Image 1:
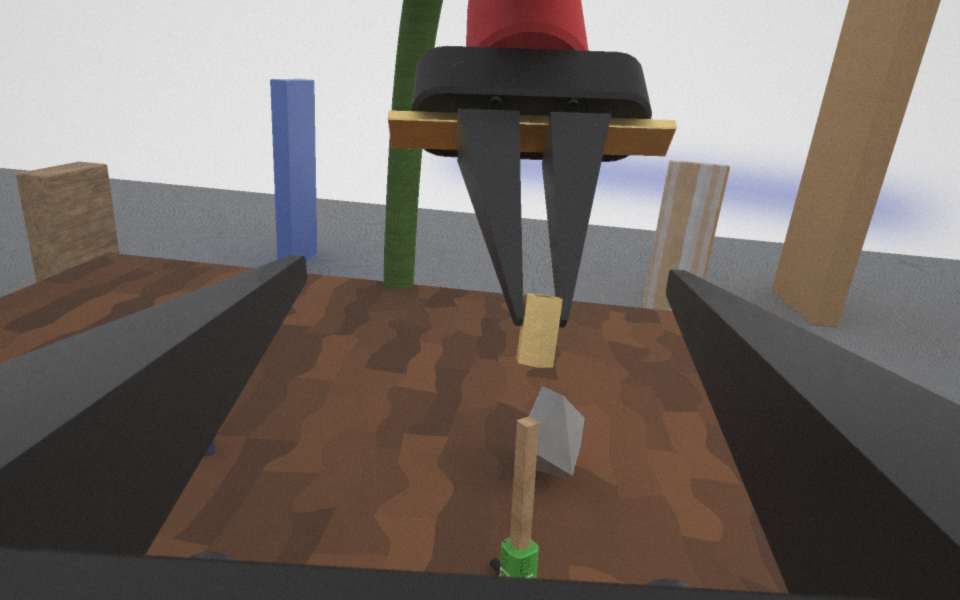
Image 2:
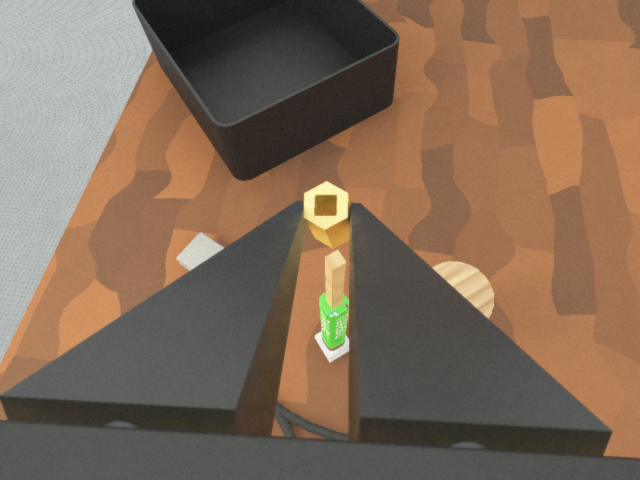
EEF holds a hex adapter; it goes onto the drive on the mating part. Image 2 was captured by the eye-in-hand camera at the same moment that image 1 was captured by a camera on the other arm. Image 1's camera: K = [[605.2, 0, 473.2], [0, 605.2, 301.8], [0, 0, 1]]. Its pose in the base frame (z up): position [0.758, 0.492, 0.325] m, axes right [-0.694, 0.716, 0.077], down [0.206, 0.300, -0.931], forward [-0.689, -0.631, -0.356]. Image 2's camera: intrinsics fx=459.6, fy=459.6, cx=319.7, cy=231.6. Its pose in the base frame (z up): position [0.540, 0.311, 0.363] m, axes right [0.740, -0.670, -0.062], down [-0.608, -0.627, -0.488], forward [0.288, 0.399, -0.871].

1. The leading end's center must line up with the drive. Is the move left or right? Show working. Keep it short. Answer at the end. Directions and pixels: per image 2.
Leading end at (333, 228), drive at (335, 259)
Gap along the axis ≈ 25.0 mm
Pushed straight on, it lands at (333, 255)
Its miss has a component of 1.8 px left
Scale that way ≈ 2.52 px/mm
Offset = 1.8 / 2.52 = 0.7 mm
Final answer: right
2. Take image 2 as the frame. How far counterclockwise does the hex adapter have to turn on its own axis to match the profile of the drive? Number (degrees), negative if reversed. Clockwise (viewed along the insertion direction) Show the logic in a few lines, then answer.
Across its leading end, its midline runs from (315, 228) to (352, 228)
Matched to the drive, that would run from (318, 238) to (349, 218)
So it's rolled about 34° clockwise
Final answer: 34
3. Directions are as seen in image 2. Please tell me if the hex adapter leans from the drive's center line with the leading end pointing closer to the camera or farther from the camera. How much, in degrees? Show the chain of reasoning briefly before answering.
If it were straight, the hex adapter would be seen about 26° from end-on
It's seen about 16° from end-on
Its tail end leans 26 - 16 = 10° closer to the camera, so its leading end points farther from the camera
Final answer: farther, 10°
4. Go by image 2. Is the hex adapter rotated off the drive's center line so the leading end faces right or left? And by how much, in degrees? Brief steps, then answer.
Leading end at (333, 228)
20 mm back along its center line: (327, 210)
If it were straight, that would be at (334, 199)
The difference has a component of 6.4 px left
At about 3.25 px/mm, that's 6.4 / 3.25 = 2.0 mm
Its tail end leans asin(2.0 / 20) = 6° that way, so its leading end points right
Final answer: right, 6°
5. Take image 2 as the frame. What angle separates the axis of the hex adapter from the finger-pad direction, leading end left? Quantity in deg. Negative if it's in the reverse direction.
-5
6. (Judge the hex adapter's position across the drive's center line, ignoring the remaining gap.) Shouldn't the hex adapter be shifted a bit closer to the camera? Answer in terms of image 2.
Yes
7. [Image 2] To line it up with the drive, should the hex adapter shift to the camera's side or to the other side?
the camera's side
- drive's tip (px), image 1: (528, 421)
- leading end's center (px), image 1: (534, 363)
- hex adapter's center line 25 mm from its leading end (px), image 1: (543, 297)
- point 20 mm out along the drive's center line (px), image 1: (531, 374)
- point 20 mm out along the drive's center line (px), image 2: (335, 238)
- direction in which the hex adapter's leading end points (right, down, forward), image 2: [0.12, 0.26, 0.96]
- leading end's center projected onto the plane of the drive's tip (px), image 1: (530, 423)
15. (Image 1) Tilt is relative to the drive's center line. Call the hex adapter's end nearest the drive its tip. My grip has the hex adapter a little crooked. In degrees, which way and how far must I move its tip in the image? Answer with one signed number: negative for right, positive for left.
-4°
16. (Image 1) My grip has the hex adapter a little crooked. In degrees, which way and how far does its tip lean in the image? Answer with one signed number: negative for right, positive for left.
4°
